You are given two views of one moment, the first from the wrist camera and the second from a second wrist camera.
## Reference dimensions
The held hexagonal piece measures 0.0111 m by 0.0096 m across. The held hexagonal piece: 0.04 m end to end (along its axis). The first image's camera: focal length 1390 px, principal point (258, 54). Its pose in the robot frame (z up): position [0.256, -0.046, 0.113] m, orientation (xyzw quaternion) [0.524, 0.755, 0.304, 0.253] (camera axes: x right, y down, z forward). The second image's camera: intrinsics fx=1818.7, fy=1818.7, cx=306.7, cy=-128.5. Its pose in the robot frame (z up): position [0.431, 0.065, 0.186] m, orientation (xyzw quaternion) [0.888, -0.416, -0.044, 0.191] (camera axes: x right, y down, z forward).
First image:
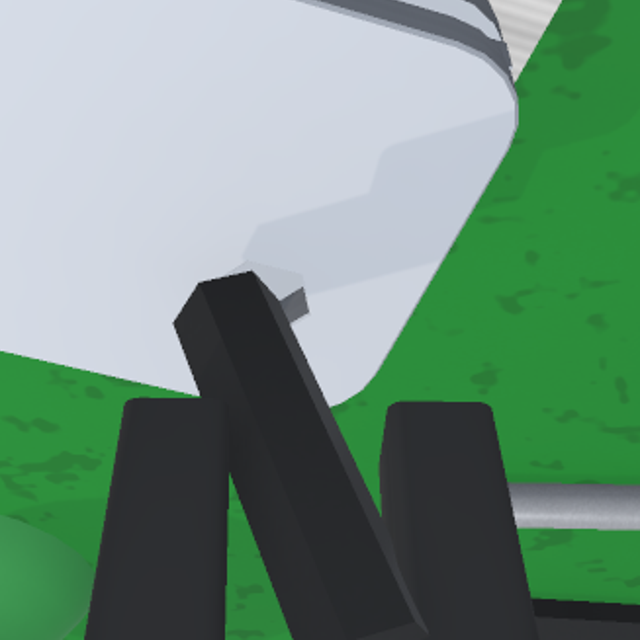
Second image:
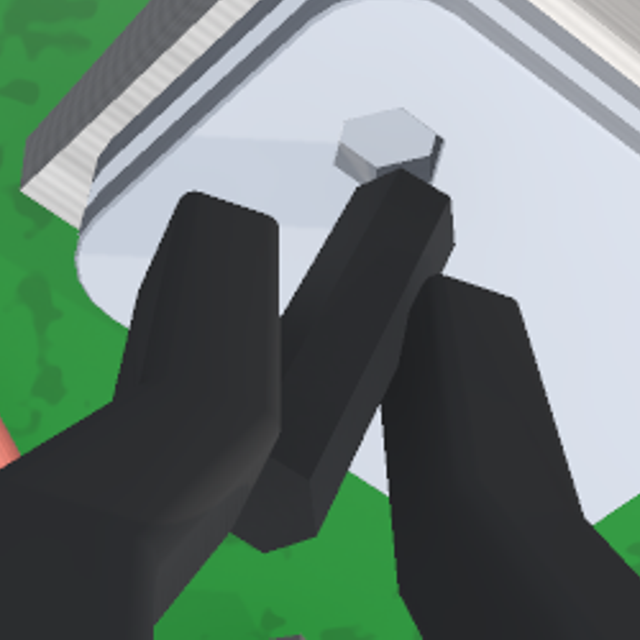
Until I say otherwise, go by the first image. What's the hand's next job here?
Tilt the held hexagonal piece's rear end 18 degrees left, pivoting on its tip. Twist it 19 degrees clockwise, as seen from its rear end. Shift the held hexagonal piece 0.33 cm right and 0.31 cm away from the camera. Then push it straight in.
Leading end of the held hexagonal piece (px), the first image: (225, 311)
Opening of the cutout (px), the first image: (258, 301)
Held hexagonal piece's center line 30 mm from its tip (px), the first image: (331, 557)
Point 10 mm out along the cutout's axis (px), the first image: (258, 375)
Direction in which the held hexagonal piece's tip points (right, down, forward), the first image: [-0.31, -0.54, 0.78]
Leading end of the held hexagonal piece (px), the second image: (405, 215)
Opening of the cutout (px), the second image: (388, 153)
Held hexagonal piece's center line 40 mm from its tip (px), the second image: (257, 496)
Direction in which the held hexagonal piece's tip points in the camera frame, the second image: [0.34, -0.39, 0.86]
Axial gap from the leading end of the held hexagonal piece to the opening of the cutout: 0.44 cm
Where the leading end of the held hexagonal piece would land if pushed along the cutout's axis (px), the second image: (406, 186)
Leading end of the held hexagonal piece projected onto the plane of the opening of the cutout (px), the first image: (226, 279)
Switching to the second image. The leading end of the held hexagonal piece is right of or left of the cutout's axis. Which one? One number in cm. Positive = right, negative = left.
0.18
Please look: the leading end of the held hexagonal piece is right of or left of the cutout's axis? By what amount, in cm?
Right, 0.18 cm
